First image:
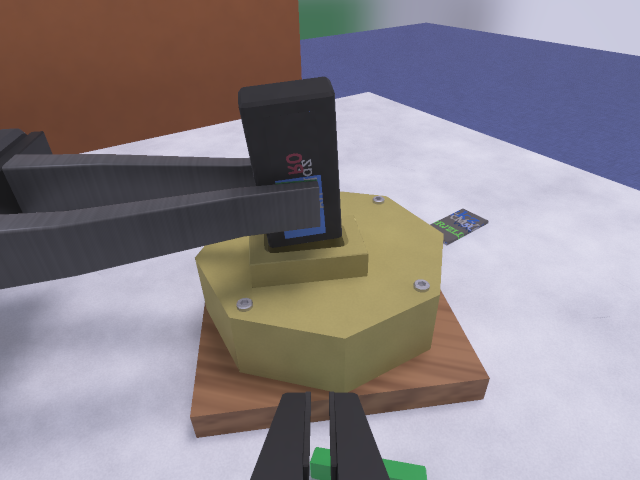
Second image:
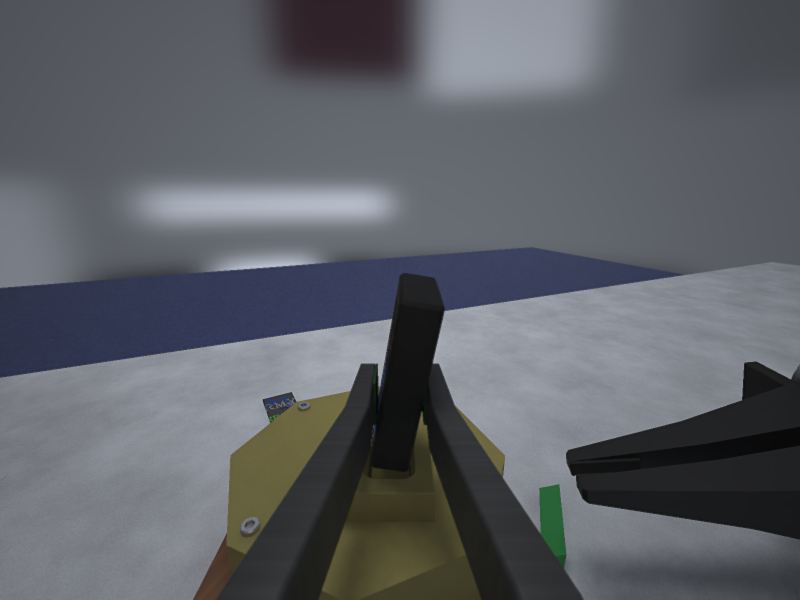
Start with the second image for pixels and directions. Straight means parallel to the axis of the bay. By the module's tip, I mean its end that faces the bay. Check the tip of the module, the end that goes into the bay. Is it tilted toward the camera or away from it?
Away from it
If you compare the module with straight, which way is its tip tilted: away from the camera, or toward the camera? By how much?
Away from the camera, 4 degrees
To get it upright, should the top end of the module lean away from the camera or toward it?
away
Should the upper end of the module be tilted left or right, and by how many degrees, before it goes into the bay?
Left, 9 degrees
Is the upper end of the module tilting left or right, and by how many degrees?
Right, 9 degrees
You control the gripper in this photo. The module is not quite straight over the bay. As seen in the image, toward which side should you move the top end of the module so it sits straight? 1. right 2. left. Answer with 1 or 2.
2
